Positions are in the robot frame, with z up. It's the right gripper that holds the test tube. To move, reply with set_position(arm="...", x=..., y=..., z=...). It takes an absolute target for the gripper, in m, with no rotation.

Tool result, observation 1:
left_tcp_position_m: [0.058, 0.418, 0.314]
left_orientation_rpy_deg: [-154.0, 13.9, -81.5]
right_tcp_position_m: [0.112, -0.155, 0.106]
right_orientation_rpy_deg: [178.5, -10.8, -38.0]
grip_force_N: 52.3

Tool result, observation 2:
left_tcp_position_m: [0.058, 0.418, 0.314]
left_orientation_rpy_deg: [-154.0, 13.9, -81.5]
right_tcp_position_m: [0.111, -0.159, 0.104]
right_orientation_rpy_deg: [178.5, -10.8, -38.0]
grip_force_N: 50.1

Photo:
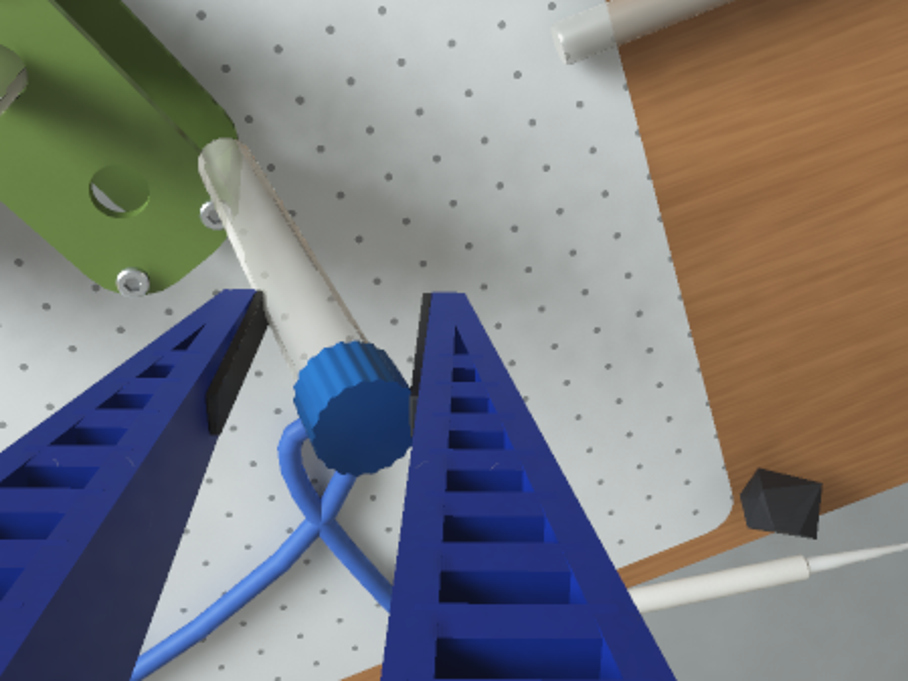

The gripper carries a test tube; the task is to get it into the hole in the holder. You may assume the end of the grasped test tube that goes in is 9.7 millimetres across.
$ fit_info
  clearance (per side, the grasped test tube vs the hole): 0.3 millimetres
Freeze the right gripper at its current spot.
set_position(arm="right", x=0.111, y=-0.159, z=0.104)
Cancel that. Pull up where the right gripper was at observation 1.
[0.112, -0.155, 0.106]
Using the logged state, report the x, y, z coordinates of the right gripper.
[0.111, -0.159, 0.104]
